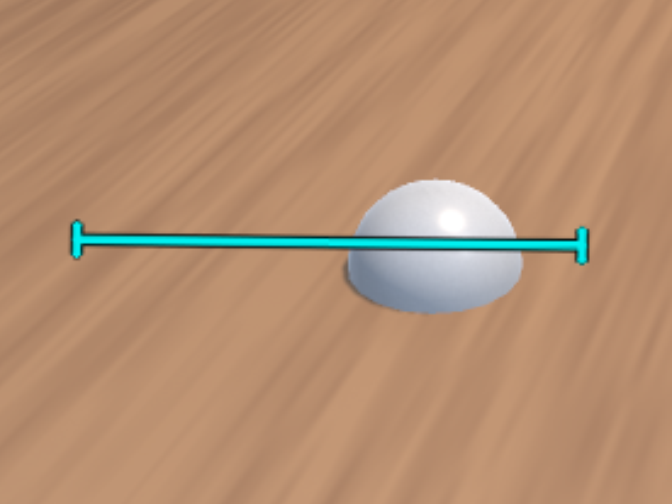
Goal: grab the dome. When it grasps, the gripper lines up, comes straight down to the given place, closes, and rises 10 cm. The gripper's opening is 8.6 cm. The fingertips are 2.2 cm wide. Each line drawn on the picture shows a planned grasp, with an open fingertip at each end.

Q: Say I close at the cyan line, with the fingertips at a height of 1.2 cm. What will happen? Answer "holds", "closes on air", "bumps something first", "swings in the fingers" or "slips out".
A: slips out
